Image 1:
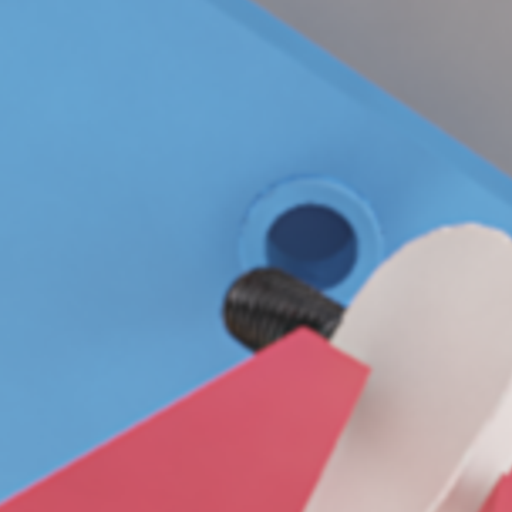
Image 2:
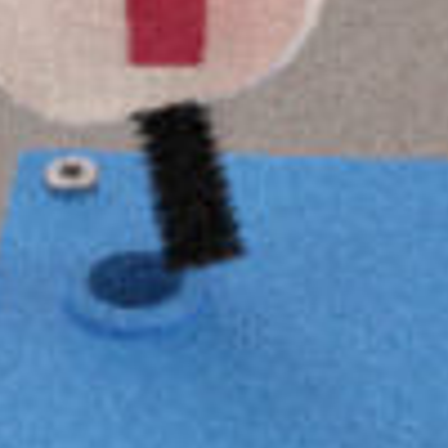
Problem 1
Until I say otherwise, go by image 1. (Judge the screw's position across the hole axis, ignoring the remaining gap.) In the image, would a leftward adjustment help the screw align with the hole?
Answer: No
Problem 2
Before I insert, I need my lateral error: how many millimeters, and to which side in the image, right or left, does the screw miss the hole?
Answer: 5 mm, left
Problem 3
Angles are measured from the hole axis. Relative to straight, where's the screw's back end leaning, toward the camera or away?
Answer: It's leaning away from the camera.
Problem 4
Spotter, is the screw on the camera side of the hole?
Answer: No
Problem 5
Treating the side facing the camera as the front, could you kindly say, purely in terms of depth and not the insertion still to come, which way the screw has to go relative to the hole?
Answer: Toward the front
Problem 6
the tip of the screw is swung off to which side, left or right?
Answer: left
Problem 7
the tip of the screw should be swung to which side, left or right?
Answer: right
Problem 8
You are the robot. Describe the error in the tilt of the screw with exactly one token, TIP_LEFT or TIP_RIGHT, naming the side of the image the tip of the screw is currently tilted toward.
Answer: TIP_LEFT
